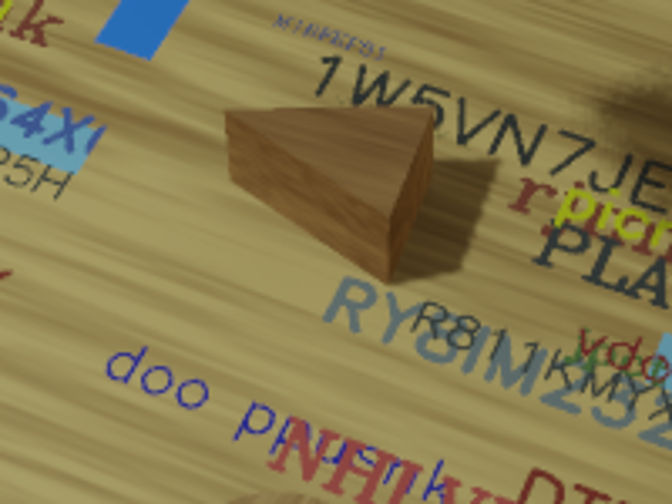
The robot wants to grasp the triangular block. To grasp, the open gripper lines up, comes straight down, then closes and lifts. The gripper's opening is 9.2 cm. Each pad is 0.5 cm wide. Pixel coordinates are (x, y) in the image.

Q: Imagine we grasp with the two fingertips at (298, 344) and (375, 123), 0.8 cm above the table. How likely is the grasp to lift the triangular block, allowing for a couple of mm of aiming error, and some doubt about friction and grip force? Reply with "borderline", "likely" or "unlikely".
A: likely
